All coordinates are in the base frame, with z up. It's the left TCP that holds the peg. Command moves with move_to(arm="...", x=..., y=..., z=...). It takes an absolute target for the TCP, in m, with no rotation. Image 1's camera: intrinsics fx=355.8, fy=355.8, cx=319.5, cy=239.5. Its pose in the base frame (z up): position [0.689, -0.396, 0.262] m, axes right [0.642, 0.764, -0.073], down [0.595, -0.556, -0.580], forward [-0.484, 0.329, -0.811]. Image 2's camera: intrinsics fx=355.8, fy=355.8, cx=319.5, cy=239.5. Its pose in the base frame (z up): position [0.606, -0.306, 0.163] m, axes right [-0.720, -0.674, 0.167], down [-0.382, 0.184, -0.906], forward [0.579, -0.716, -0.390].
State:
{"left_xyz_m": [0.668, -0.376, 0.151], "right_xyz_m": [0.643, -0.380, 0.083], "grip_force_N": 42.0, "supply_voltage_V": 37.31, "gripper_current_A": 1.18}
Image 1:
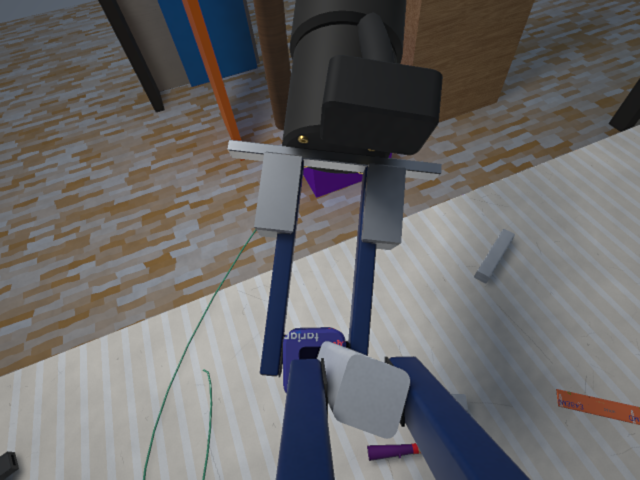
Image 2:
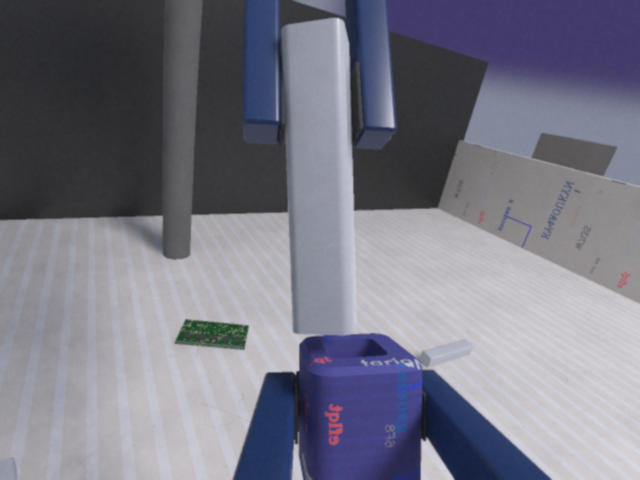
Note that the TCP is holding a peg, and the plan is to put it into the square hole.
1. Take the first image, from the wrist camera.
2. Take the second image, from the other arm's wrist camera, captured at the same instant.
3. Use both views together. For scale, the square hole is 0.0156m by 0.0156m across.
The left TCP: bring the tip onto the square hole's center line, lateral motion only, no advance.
move_to(arm="left", x=0.664, y=-0.383, z=0.151)

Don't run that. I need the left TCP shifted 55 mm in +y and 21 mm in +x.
move_to(arm="left", x=0.689, y=-0.321, z=0.151)
